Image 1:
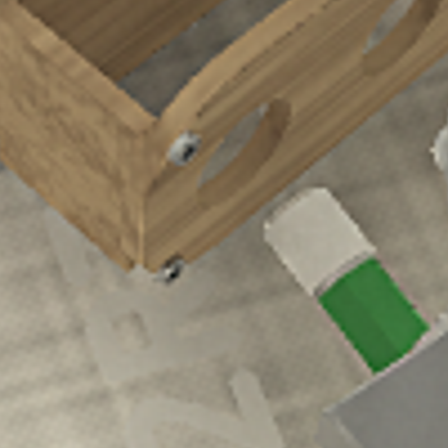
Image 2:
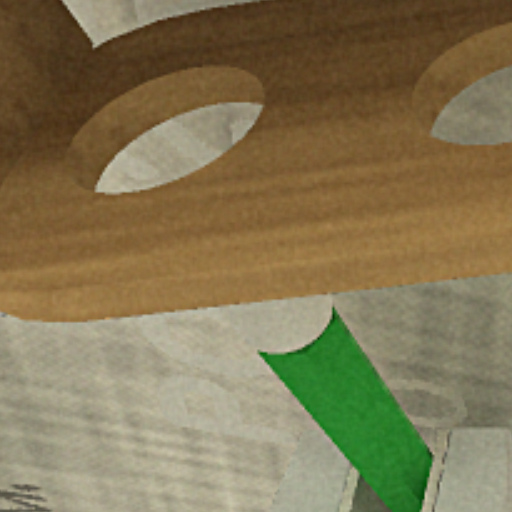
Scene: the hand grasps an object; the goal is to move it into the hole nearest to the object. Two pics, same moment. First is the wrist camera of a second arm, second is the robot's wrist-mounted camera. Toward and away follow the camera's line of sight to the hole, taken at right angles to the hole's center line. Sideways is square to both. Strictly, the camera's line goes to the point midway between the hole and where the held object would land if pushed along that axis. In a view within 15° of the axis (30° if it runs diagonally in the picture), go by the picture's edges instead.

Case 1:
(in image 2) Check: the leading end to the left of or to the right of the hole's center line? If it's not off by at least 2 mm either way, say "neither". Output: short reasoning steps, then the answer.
Leading end at x=237, y=249, hole at x=191, y=162
Gap along the axis ≈ 9.4 mm
Pushed straight in, it lands at x=175, y=165
Its miss has a component of 15.2 px to the left
Scale that way ≈ 12.11 px/mm
Offset = 15.2 / 12.11 = 1.3 mm
Answer: neither

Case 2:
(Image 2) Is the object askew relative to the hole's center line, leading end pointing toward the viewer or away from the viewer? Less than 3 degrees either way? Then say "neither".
toward

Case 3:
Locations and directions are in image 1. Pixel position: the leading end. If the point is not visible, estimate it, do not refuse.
x=291, y=207

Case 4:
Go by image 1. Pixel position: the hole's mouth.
x=243, y=153

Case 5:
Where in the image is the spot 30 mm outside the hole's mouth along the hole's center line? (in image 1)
x=424, y=308

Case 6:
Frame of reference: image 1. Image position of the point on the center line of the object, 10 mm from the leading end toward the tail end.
x=341, y=271

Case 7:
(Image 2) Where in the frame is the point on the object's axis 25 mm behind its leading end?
x=342, y=389

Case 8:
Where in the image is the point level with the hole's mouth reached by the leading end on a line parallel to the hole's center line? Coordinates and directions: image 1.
x=235, y=159

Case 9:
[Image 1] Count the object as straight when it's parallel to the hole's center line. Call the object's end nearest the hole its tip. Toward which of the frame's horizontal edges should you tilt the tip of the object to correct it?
Toward the bottom edge

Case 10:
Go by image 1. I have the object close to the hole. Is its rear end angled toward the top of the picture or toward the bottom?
Bottom
